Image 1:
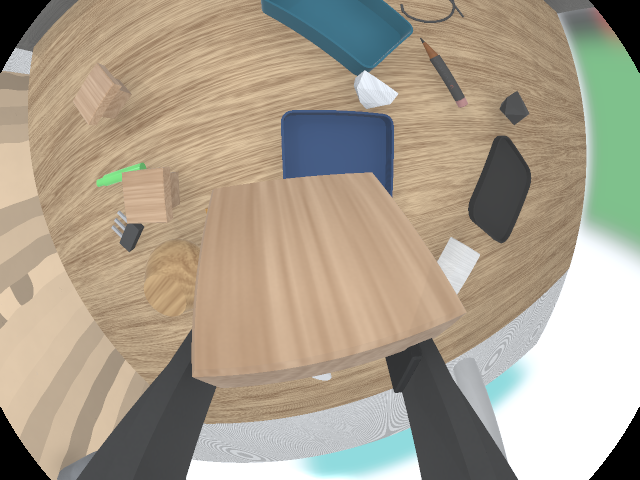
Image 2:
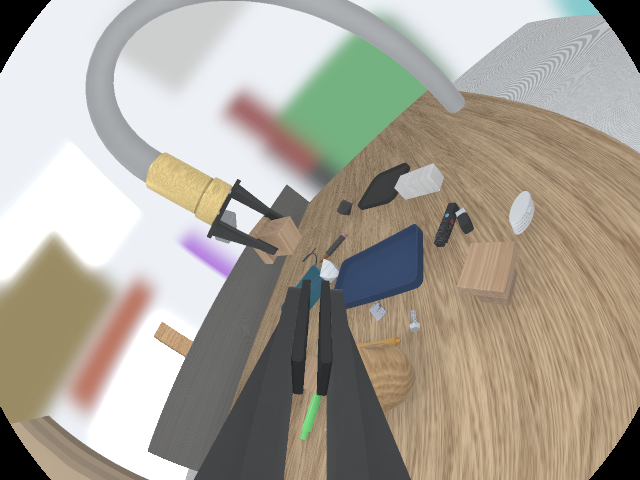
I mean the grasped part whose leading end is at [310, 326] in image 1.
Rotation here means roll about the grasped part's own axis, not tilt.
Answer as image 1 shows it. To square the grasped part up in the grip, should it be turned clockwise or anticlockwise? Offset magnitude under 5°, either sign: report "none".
Clockwise
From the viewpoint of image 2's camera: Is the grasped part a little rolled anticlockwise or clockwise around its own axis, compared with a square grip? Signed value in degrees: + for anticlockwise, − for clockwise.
-16
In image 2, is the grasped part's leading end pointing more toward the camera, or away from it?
Toward
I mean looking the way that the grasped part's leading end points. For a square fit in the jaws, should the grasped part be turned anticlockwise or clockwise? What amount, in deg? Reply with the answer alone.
16° clockwise
